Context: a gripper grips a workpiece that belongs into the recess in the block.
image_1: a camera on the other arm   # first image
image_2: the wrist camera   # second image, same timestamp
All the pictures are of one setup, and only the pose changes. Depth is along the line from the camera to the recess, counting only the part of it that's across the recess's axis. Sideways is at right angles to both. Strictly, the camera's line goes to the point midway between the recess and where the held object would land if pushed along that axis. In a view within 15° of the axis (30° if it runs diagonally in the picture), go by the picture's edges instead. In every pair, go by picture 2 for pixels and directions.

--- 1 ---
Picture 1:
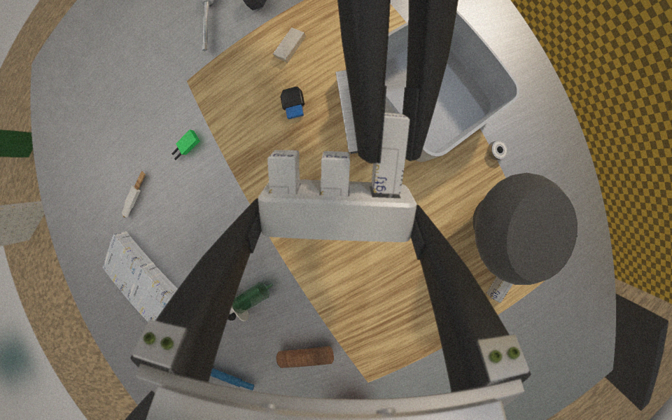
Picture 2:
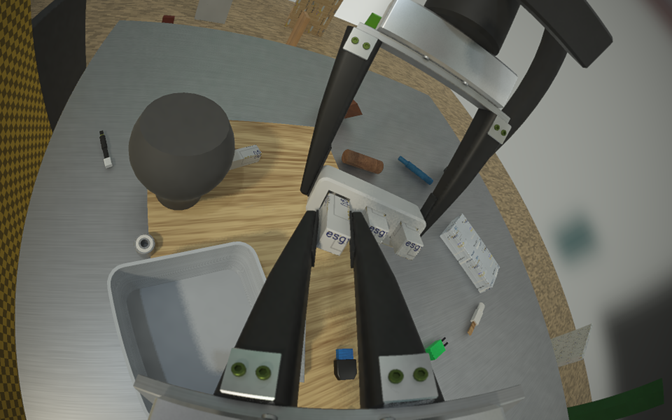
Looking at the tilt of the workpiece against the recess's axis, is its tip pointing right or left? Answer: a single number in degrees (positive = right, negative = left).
0.0

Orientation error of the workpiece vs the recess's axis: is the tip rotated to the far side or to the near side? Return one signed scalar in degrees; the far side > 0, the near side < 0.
+0.1

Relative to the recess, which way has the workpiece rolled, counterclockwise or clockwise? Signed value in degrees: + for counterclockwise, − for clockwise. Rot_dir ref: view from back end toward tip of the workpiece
0.0

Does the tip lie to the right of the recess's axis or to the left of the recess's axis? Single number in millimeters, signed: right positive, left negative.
0
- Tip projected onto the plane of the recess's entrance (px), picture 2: [334, 203]

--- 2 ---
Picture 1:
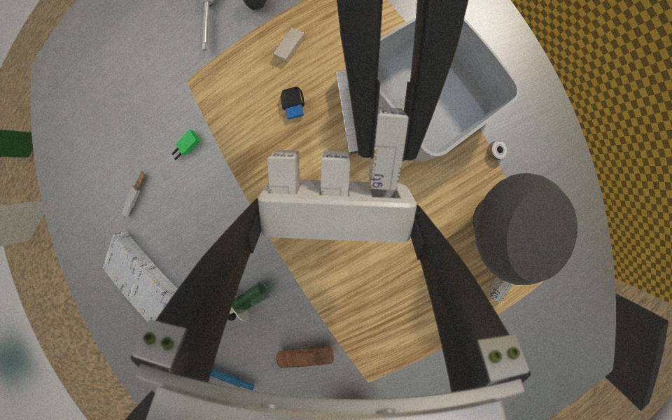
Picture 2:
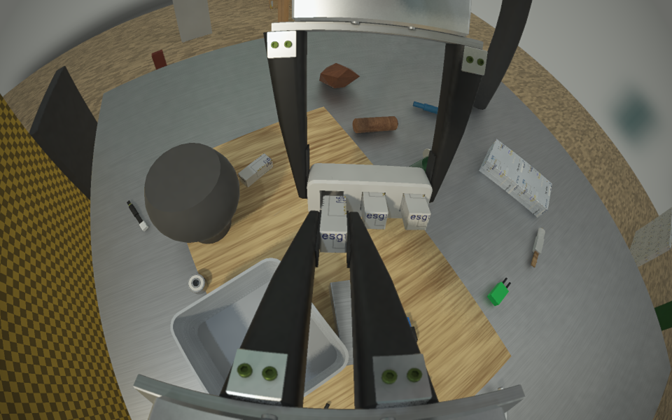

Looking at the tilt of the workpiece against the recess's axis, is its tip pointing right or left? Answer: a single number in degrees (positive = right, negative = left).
0.0

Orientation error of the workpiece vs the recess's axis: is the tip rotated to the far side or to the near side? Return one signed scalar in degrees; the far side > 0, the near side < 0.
+9.2

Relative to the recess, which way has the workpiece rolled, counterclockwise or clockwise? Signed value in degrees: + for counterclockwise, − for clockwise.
0.0

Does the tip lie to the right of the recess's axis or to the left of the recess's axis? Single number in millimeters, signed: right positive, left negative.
+2
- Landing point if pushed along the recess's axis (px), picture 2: [334, 200]

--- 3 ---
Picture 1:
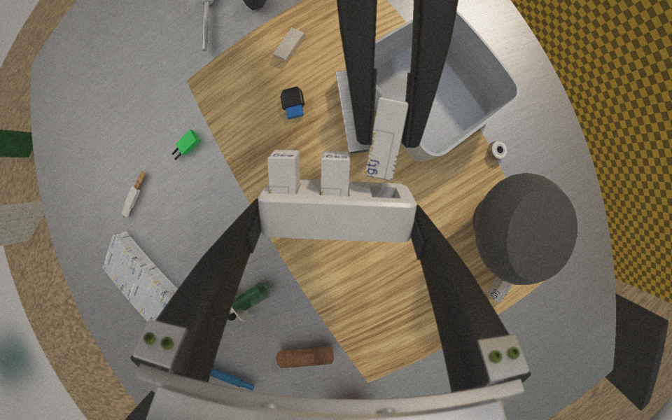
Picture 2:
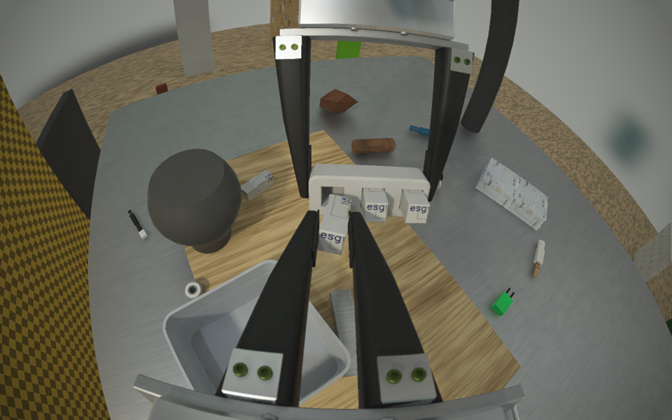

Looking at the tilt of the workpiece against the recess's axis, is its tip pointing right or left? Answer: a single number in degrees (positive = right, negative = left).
+6.2

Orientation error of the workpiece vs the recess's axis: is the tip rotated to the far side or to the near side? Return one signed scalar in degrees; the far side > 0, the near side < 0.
-0.3

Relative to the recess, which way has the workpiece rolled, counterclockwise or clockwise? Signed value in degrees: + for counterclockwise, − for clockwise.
-8.4

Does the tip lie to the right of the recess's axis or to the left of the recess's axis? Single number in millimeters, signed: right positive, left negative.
+5
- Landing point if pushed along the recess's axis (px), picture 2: [338, 197]

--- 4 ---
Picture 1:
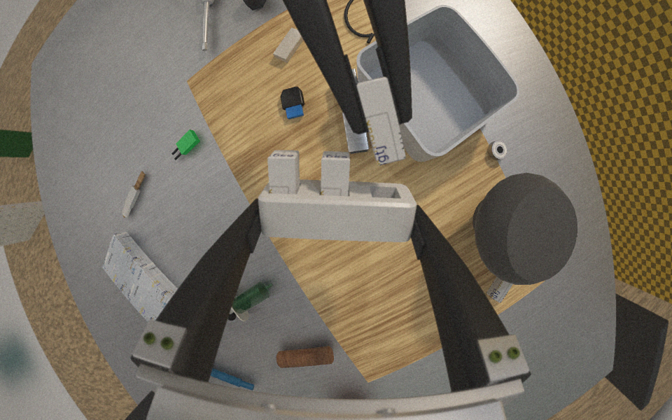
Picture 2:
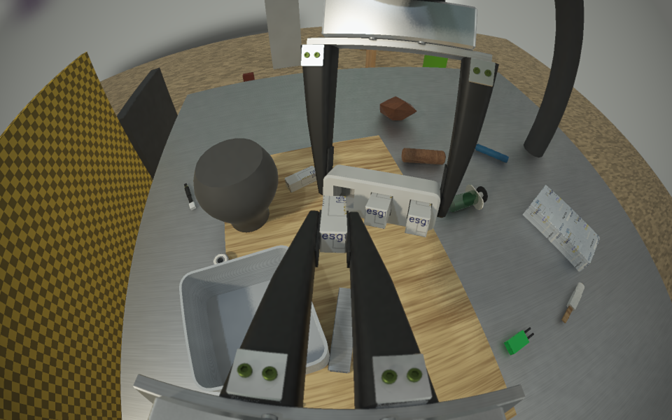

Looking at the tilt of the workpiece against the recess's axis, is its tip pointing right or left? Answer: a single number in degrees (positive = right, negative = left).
-15.9

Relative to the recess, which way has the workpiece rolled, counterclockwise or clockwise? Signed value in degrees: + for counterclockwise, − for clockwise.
0.0
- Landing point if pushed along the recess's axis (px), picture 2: [343, 191]
